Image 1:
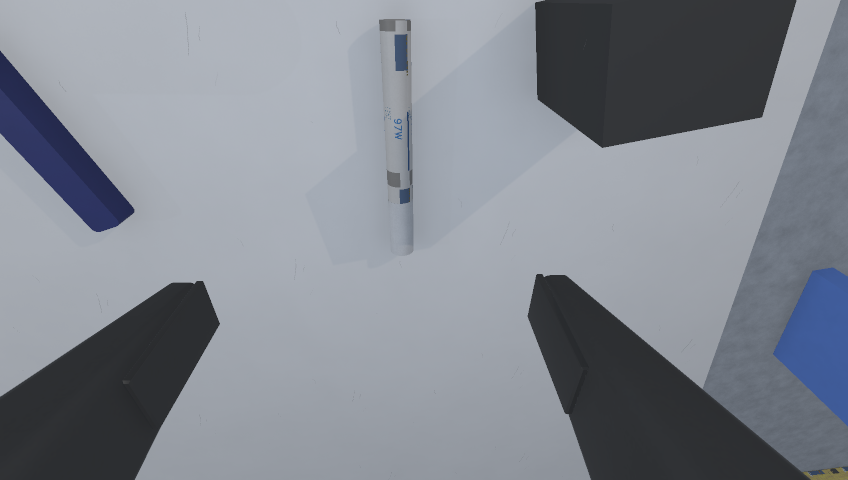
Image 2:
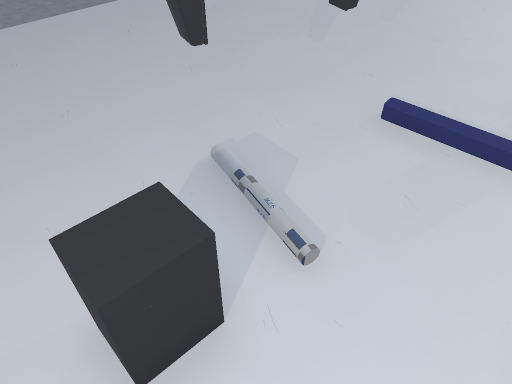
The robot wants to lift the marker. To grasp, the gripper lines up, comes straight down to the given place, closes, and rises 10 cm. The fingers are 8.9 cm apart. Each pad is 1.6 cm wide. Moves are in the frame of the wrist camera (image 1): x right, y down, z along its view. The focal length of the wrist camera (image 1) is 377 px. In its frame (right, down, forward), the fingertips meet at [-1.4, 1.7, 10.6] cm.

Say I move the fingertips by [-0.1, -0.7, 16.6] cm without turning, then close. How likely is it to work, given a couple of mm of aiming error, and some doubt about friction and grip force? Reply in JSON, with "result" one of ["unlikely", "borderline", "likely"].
{"result": "borderline"}
